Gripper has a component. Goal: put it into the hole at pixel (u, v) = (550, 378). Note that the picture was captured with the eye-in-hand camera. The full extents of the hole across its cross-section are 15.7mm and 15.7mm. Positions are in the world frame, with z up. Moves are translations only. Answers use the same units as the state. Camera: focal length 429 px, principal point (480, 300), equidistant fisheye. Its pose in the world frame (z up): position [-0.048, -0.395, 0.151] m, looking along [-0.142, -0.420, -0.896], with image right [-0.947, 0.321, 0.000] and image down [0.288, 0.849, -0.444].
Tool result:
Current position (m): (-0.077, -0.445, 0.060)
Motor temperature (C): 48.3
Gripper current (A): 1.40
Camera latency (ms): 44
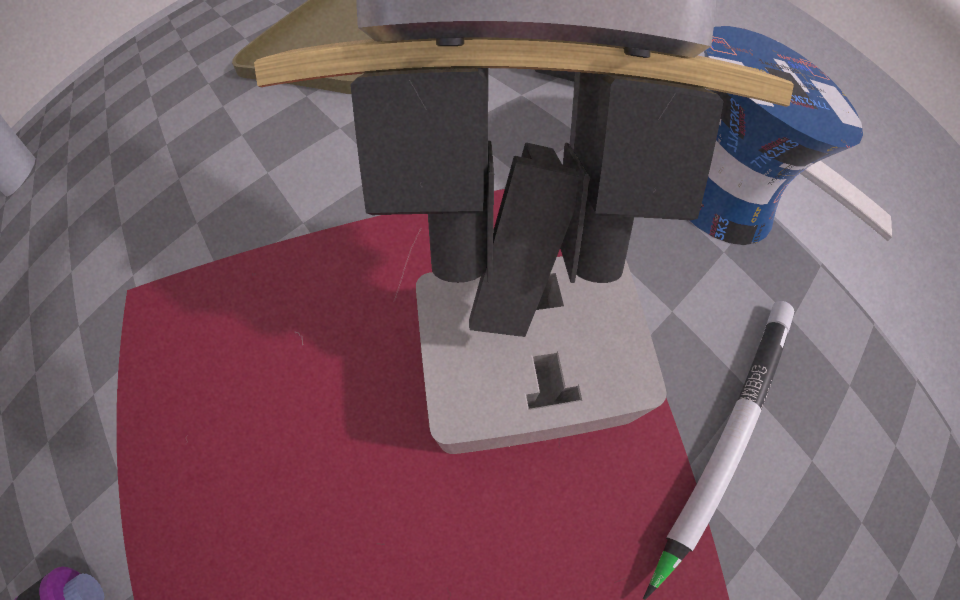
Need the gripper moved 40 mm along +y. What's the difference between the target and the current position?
(0.000, 0.040, 0.000)

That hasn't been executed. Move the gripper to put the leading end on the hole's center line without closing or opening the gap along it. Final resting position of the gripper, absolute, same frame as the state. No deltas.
(-0.088, -0.425, 0.060)
